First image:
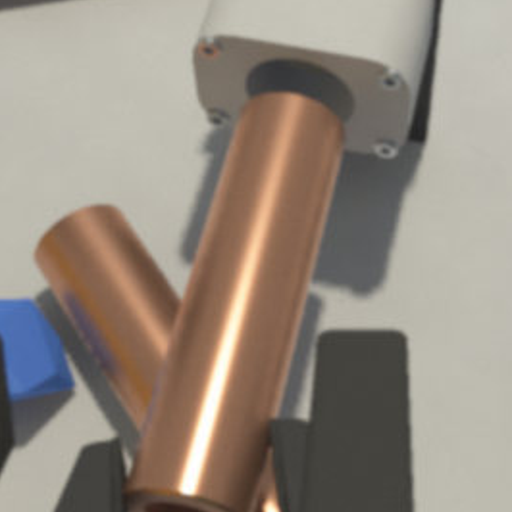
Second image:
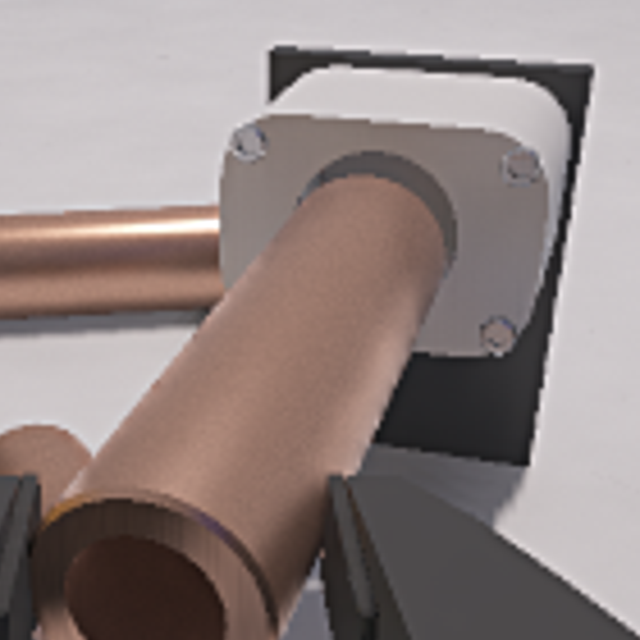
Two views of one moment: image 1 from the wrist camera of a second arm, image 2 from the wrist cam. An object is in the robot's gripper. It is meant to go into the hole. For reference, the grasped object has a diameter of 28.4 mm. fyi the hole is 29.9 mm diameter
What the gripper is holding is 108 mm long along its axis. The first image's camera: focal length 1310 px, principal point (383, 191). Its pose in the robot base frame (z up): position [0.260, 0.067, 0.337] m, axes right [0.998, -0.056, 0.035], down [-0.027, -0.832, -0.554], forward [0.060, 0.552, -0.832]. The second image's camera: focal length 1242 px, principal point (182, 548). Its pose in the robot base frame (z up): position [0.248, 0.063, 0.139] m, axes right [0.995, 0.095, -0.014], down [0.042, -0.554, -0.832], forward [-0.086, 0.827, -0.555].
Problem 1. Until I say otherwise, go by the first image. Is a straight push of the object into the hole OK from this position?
Yes. It's lined up and straight, so slide it straight in.
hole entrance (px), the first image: (299, 95)
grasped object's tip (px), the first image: (292, 127)
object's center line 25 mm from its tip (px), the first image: (270, 205)
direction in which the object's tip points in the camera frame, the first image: [0.18, -0.81, 0.56]
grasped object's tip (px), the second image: (362, 258)
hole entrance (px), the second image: (373, 235)
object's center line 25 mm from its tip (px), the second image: (328, 312)
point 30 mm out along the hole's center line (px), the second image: (332, 297)
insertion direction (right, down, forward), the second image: [0.34, -0.53, 0.78]
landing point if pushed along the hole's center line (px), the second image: (375, 238)
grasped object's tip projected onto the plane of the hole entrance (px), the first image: (301, 96)
